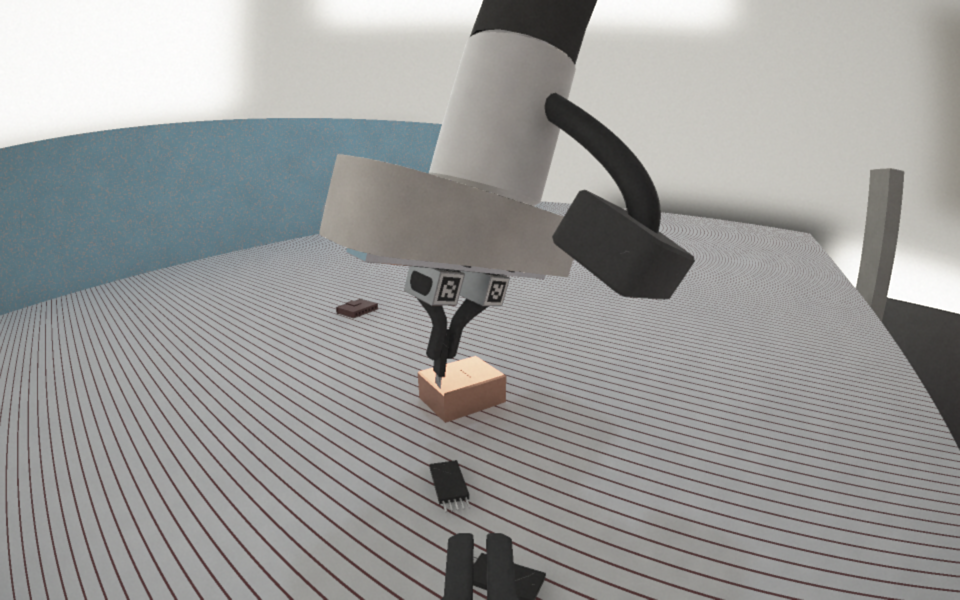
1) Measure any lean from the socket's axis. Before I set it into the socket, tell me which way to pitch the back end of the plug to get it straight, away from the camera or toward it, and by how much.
Toward the camera by 12.9°
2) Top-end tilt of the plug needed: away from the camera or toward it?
The top end needs tilting 12.9° toward the camera.
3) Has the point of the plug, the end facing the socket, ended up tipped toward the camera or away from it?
Toward the camera
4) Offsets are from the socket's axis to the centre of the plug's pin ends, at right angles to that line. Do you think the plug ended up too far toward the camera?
Yes
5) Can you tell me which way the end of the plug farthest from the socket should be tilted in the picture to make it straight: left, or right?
Left
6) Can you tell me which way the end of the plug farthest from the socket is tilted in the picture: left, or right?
Right
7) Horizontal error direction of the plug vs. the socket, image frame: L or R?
L
